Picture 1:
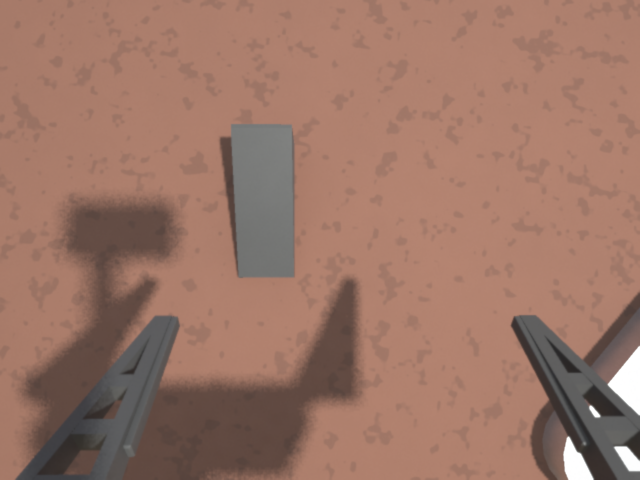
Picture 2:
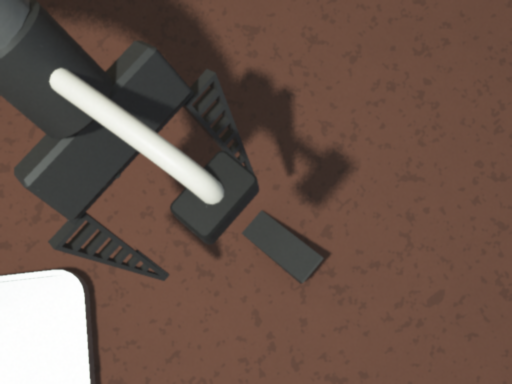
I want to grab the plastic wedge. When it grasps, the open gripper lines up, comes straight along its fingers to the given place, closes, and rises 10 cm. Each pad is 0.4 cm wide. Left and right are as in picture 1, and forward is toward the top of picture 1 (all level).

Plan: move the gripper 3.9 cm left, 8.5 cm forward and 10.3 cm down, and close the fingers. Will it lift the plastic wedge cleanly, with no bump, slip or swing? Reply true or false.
true
